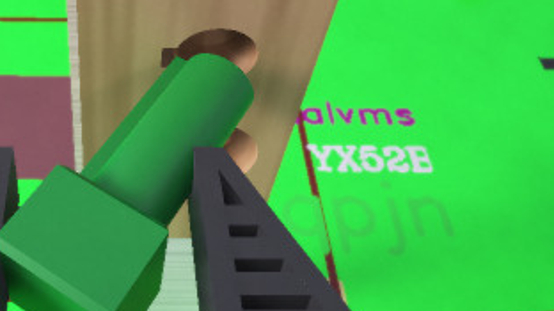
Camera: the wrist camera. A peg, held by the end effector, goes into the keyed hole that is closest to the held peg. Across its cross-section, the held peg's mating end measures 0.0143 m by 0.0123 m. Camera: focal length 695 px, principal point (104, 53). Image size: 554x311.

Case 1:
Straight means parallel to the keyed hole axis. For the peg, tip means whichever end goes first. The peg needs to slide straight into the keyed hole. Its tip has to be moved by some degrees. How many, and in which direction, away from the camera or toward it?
9.1 degrees, toward the camera.
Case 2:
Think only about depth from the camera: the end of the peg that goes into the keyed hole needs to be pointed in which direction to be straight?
Toward the camera
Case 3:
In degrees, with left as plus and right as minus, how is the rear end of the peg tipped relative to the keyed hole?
+33.2°
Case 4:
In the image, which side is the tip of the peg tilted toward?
Right
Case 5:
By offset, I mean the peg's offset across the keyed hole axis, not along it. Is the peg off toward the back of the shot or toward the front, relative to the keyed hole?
Toward the back
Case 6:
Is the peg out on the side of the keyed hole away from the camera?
Yes
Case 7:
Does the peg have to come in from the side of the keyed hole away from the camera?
Yes
